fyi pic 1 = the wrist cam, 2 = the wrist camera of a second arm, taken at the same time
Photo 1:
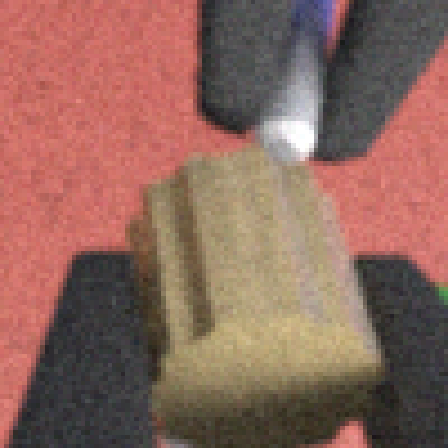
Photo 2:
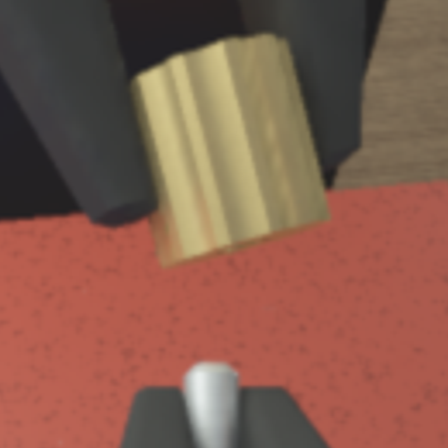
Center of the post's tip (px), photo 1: (280, 150)
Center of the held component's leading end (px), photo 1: (228, 226)
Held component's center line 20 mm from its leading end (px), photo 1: (258, 369)
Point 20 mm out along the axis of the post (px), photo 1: (255, 279)
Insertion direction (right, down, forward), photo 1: [0.28, -0.74, 0.61]
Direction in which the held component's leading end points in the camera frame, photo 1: [-0.01, -0.71, 0.71]
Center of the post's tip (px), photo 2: (210, 365)
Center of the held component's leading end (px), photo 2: (243, 245)
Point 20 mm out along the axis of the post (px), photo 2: (207, 216)
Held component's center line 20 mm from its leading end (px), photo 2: (205, 95)
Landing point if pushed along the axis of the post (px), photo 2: (247, 363)
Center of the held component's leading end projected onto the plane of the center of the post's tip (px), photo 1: (250, 129)
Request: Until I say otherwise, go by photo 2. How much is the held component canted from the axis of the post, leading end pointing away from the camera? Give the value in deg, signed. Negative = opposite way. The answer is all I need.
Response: 12.0
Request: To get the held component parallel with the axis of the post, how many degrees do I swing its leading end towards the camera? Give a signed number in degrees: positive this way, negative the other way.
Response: 12.0
